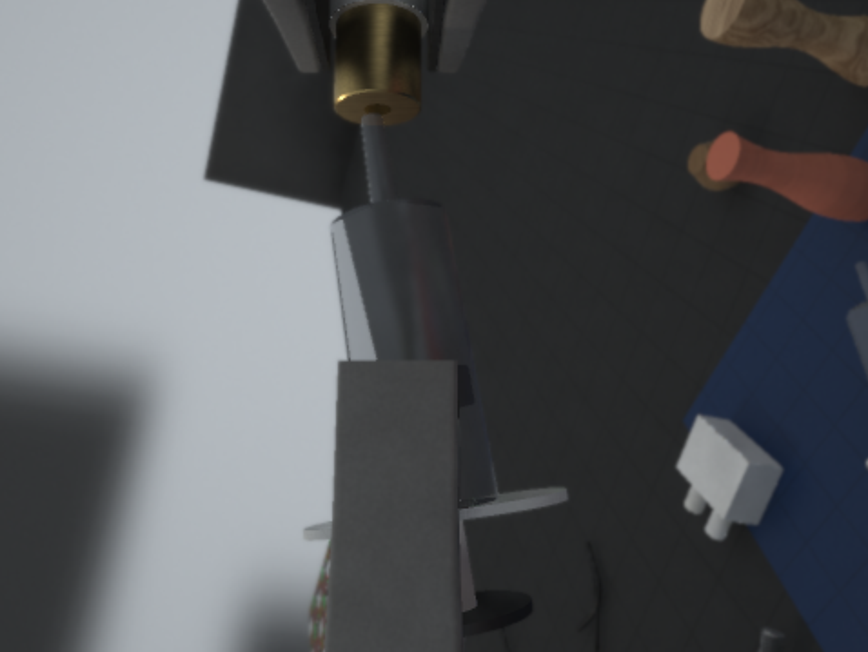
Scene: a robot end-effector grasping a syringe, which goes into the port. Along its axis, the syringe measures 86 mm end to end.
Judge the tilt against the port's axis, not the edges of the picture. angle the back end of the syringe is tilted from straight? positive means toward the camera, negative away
+4°

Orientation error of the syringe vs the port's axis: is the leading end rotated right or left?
left

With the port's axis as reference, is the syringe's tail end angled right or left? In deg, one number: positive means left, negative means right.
-9

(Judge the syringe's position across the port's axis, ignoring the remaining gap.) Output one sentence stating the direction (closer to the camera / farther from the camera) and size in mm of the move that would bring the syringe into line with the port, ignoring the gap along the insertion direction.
Move it 11 mm farther from the camera.
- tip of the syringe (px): [371, 118]
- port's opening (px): [377, 109]
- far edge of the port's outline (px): [377, 115]
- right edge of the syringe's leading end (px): [382, 117]
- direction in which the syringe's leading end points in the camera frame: [-0.15, -0.95, 0.28]
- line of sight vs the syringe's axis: 63°
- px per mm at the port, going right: 4.9
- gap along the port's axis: 6 mm
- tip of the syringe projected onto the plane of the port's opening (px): [372, 86]
